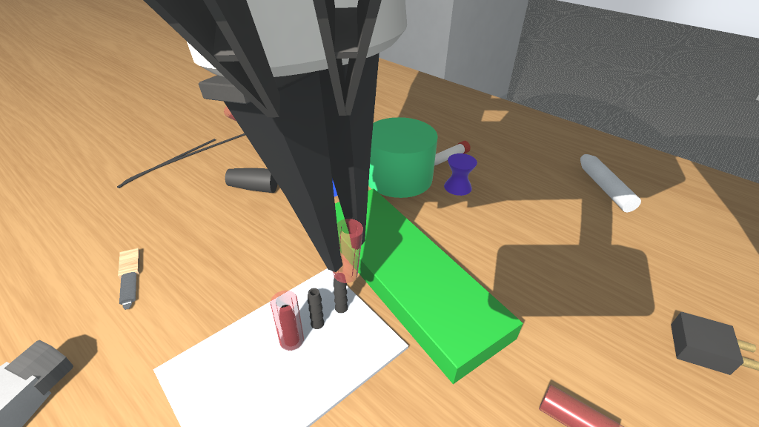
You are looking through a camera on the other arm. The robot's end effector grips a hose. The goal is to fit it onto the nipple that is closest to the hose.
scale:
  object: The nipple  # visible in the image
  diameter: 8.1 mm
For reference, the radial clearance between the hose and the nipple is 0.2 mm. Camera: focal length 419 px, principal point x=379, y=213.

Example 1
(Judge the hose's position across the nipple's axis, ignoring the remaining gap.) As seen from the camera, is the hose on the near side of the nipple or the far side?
near
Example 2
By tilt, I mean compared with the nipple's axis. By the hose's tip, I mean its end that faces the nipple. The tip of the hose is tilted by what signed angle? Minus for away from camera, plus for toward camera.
-2.8°
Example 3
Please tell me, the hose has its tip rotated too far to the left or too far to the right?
Too far to the left.
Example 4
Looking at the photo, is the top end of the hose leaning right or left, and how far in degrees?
Right, 5.0°
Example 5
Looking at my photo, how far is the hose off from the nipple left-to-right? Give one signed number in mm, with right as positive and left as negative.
+3.4 mm
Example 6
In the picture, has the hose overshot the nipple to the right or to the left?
It has overshot to the right.
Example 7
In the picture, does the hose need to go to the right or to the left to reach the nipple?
It needs to go to the left.
